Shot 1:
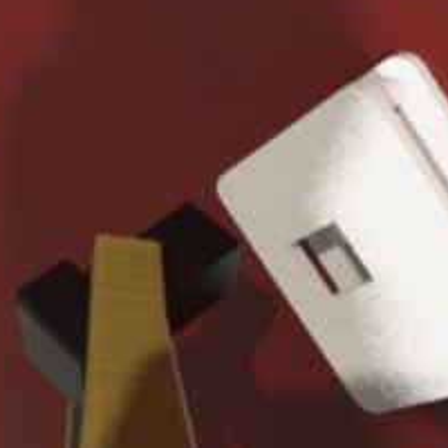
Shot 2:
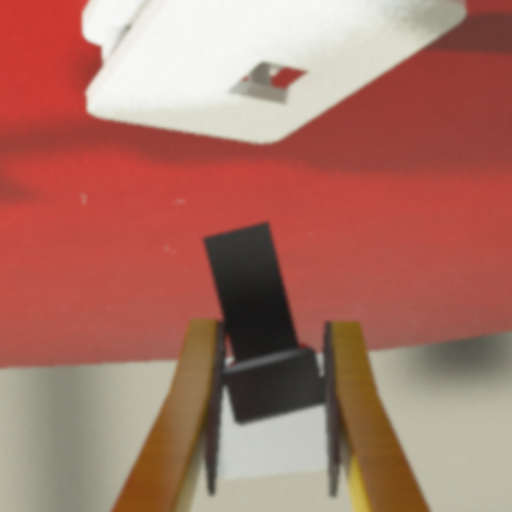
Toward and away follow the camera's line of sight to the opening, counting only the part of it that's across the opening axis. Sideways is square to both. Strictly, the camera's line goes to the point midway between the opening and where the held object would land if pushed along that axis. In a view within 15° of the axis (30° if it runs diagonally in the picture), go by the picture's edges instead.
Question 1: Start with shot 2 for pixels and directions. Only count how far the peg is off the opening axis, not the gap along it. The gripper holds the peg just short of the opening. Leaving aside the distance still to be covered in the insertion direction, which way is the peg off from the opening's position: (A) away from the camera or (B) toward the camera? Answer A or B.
A

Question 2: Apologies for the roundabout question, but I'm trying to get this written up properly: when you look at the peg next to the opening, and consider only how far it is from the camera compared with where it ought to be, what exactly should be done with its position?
Move it closer to the camera

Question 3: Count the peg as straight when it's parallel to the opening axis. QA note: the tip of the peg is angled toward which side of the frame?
Left

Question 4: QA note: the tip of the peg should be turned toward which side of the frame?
Right

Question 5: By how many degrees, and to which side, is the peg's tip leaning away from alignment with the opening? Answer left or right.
10.6 degrees, left

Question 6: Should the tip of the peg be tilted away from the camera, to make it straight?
Yes

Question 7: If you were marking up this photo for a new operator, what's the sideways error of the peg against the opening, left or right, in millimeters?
Left, 9.0 mm

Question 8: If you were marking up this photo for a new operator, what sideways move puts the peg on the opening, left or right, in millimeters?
Right, 9.0 mm

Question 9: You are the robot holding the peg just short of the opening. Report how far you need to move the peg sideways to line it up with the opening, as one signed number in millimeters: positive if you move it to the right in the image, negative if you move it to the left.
+9.0 mm
